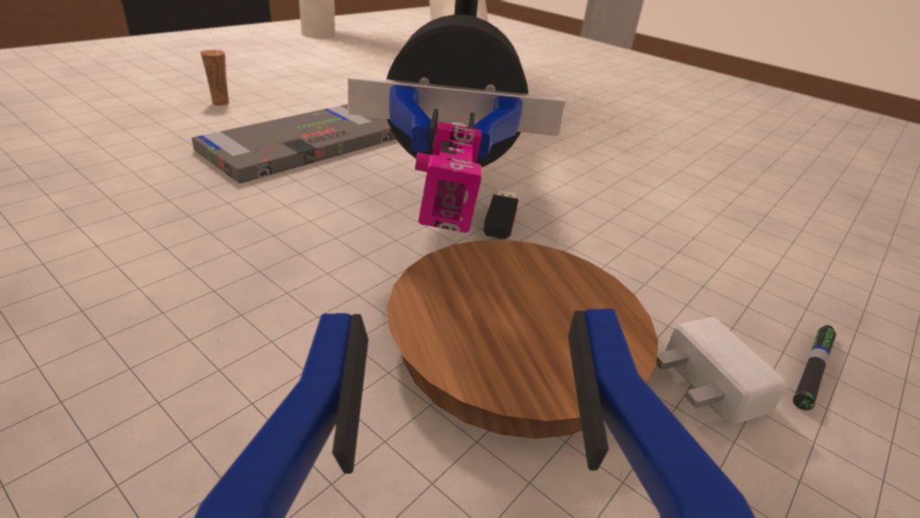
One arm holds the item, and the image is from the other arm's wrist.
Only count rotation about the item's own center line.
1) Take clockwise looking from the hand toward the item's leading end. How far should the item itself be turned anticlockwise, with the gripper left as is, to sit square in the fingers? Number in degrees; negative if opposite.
-6
